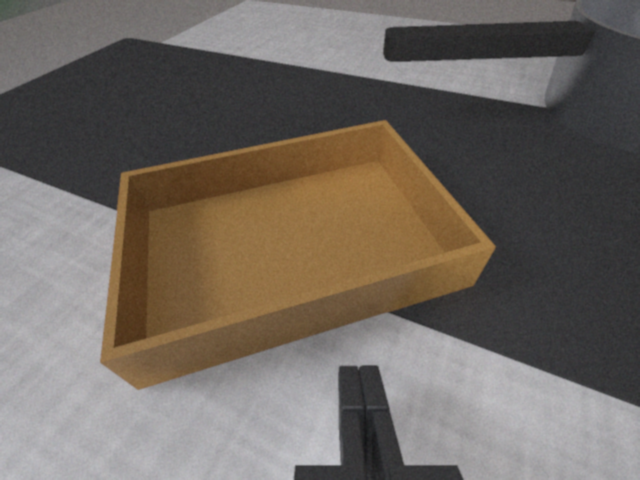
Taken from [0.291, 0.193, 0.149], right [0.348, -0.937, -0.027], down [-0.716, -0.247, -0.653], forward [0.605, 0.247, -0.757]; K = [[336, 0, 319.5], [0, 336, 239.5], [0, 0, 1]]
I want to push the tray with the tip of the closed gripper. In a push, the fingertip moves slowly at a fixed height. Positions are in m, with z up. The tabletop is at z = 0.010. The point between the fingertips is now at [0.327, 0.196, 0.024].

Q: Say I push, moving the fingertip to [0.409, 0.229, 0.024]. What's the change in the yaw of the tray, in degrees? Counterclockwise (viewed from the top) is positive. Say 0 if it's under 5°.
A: 27

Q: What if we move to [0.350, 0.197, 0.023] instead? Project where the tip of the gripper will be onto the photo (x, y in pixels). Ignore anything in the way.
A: [371, 339]

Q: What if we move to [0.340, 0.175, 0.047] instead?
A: [438, 358]

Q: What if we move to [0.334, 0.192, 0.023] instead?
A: [374, 382]

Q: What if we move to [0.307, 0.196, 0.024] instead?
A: [340, 462]
